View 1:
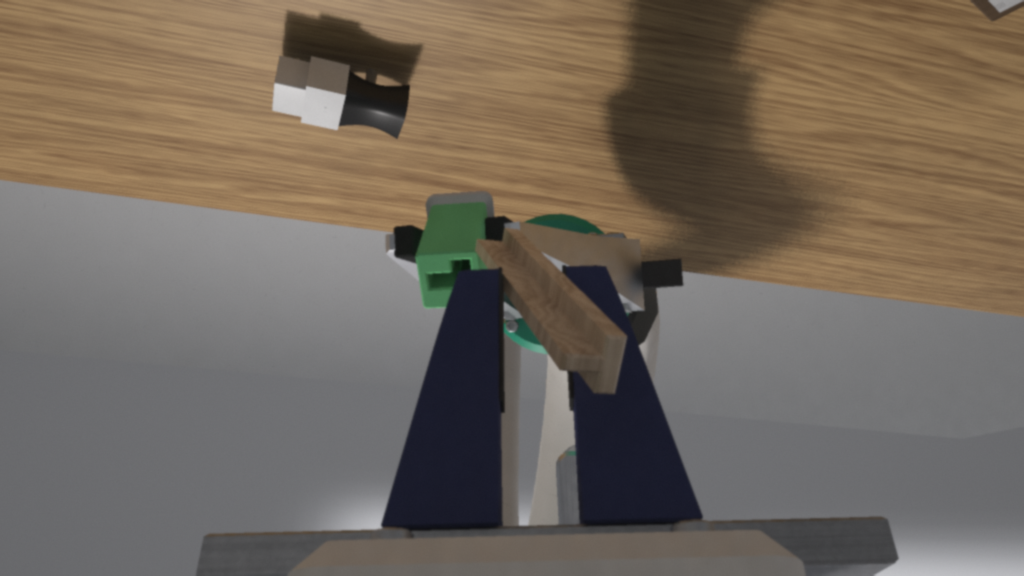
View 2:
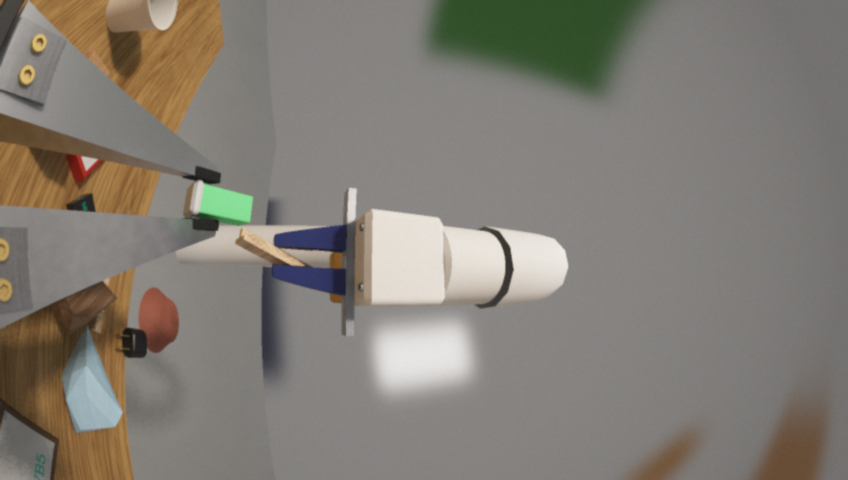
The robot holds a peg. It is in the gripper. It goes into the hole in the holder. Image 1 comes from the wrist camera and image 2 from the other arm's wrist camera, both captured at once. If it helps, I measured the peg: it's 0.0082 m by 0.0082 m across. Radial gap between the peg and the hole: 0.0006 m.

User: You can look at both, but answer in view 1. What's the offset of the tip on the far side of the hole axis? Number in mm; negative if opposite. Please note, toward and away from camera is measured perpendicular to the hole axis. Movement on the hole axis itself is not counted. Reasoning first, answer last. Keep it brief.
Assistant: View 1: tip at (495, 246), hole at (450, 280)
View 2: tip at (240, 234), hole at (246, 211)
Let g be the gap along the axis, d the offset away from view 1's camera, and s the offset to the right in view 1
s ≈ 8.1 mm
In view 1 it looks -8.8 mm out along the axis: 0.48 g + 0.88 d - 0.05 s = -8.8
In view 2 it looks -0.5 mm out along the axis: 0.92 g + 0.35 d + 0.19 s = -0.5
Solving: g = 1.8 mm, d = -10.5 mm
Answer: -10.5
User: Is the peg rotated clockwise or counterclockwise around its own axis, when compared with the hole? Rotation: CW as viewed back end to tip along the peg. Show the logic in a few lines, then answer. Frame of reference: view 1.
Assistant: Across its tip, its midline runs from (492, 265) to (498, 226)
Matched to the hole, that would run from (497, 265) to (493, 226)
So it's rolled about 15° clockwise
Answer: clockwise
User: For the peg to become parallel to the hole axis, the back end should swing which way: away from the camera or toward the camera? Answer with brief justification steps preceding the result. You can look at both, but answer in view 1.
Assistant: Tip at (495, 246)
50 mm back along its center line: (568, 335)
If it were straight, that would be at (479, 393)
The difference has a component of 61.7 px toward the camera
At about 5.79 px/mm, that's 61.7 / 5.79 = 10.7 mm
Its back end leans asin(10.7 / 50) = 12° that way, so its tip points away from the camera
Answer: away
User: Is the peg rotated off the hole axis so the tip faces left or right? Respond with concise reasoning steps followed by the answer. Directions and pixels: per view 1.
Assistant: Tip at (495, 246)
50 mm back along its center line: (568, 335)
If it were straight, that would be at (479, 393)
The difference has a component of 76.6 px right
At about 6.94 px/mm, that's 76.6 / 6.94 = 11.0 mm
Its back end leans asin(11.0 / 50) = 13° that way, so its tip points left
Answer: left
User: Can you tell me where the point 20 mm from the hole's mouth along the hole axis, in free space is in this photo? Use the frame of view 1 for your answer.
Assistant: (439, 330)
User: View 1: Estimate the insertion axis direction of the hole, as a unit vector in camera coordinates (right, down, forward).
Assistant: [0.03, -0.48, 0.88]
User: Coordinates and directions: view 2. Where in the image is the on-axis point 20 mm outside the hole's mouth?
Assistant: (278, 219)
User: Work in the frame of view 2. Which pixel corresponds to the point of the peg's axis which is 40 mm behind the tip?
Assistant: (290, 262)
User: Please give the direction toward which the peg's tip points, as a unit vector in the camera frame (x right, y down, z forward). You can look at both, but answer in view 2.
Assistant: [-0.40, -0.41, -0.82]
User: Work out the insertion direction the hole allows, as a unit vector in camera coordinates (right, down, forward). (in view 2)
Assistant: [-0.55, -0.14, -0.82]
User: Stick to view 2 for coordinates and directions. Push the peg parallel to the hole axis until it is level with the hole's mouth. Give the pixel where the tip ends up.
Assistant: (237, 233)
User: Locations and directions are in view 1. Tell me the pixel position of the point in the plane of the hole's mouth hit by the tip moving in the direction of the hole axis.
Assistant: (495, 242)
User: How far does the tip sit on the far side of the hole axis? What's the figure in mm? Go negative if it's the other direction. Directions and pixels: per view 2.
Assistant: +5.9
